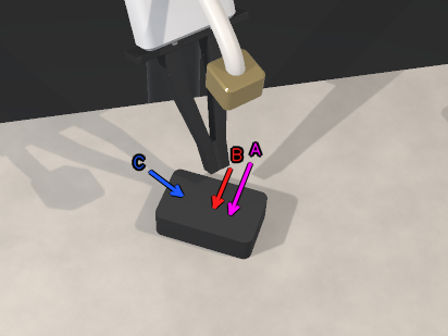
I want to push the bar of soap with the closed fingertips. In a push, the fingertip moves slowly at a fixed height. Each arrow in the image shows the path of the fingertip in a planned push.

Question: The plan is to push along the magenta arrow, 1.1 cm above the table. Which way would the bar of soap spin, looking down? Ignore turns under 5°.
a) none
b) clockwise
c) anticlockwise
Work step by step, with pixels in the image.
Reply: The push goes from (250, 164) to (230, 213).
In the image, it goes mostly down.
The center of mass is at (211, 213).
The push's line passes right of the center of mass.
Pushing down, right of the center of mass, turns it clockwise.
Answer: b
